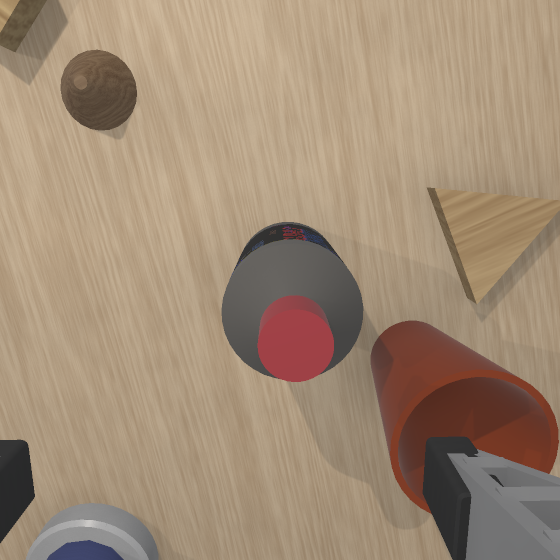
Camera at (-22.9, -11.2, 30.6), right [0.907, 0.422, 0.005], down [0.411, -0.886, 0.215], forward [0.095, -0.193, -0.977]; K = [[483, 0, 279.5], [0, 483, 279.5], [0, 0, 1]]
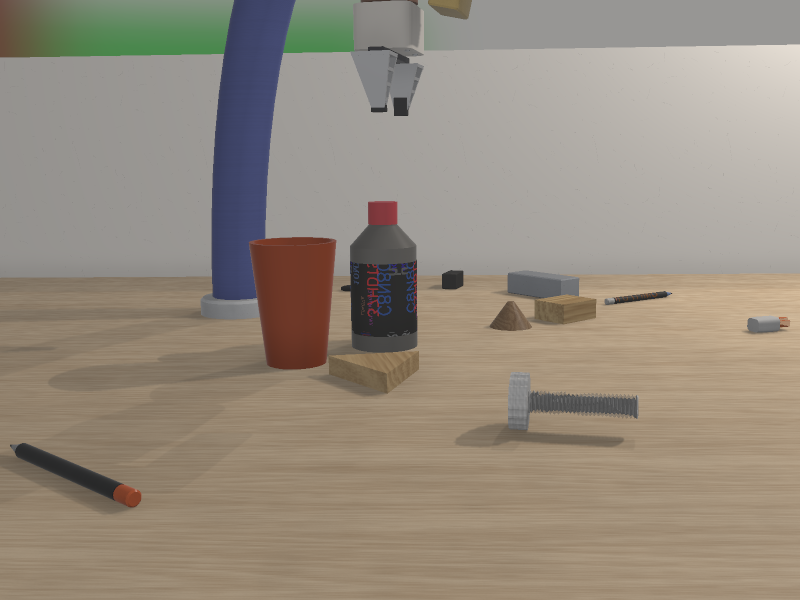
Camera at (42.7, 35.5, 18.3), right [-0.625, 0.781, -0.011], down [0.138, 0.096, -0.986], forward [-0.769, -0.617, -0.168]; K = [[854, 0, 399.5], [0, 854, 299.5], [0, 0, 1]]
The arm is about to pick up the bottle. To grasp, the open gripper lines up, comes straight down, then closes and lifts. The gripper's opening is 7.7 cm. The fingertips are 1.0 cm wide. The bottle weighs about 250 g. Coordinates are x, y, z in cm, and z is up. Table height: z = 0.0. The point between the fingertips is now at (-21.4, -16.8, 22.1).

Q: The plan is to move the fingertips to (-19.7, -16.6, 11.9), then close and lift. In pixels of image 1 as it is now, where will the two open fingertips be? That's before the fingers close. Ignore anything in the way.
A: (198, 330) and (388, 329)

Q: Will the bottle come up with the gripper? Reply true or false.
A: true

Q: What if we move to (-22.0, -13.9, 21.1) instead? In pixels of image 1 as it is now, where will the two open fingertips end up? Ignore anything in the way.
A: (72, 314) and (451, 312)

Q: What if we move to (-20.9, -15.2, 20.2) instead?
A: (116, 372) and (451, 370)

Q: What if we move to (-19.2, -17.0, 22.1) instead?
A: (133, 516) and (514, 513)

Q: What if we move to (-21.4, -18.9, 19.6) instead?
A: (54, 479) and (356, 477)

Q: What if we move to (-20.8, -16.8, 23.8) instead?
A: (15, 549) and (489, 545)
